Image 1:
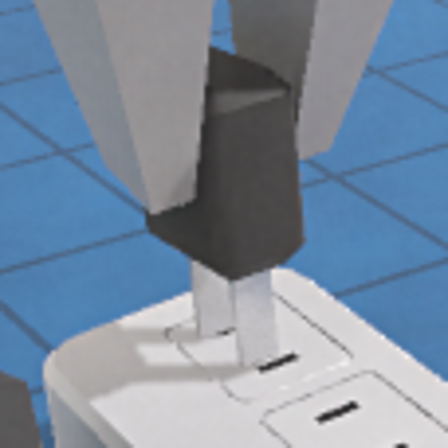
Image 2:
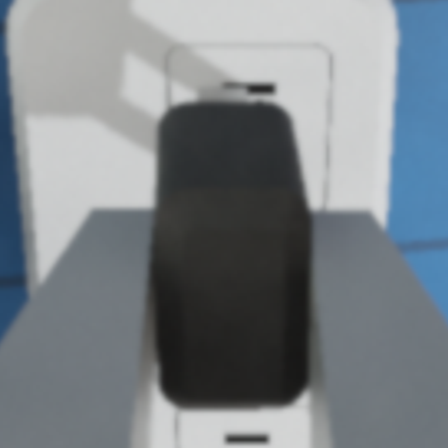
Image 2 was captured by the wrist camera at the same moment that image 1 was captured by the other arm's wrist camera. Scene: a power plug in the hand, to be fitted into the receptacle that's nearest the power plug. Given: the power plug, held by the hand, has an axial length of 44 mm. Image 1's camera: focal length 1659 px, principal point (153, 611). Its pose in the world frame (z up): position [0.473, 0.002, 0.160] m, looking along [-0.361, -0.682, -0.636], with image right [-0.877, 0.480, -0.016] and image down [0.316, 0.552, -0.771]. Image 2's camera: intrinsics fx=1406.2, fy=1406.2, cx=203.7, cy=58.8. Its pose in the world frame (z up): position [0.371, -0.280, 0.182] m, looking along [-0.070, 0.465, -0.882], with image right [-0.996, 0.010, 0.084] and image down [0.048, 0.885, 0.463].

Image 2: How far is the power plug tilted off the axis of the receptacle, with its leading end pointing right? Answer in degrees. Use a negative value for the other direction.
-2
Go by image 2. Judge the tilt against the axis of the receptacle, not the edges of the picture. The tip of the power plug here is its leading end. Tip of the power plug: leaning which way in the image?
Left
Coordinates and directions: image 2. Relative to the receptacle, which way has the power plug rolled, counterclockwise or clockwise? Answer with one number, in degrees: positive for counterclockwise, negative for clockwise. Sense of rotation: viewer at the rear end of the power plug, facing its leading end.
0
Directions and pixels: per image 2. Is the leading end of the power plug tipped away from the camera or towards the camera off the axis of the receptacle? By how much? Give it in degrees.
away, 7°
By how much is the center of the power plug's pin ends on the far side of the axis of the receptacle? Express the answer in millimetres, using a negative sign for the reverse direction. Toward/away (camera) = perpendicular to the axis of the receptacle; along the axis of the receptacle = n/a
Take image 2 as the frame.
+0.2
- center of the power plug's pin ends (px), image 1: (237, 346)
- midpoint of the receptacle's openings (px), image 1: (256, 344)
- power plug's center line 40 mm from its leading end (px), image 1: (207, 90)
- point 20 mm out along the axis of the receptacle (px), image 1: (248, 230)
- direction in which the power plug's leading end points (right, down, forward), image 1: [0.14, 0.81, 0.57]
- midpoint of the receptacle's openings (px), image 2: (248, 132)
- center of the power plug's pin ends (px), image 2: (221, 138)
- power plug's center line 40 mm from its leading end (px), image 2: (232, 298)
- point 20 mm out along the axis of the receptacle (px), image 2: (250, 221)
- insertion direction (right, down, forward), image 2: [0.02, -0.47, 0.88]
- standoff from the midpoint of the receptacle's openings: 1.1 mm
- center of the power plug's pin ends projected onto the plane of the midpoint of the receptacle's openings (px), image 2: (221, 133)
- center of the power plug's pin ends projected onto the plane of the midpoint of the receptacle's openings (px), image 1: (238, 352)
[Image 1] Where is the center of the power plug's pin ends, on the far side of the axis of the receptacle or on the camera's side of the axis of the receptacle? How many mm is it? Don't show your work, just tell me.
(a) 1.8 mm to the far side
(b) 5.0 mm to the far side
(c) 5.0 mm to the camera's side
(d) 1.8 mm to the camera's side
d
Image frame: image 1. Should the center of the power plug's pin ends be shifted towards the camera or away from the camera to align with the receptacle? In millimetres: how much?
away, 1.8 mm
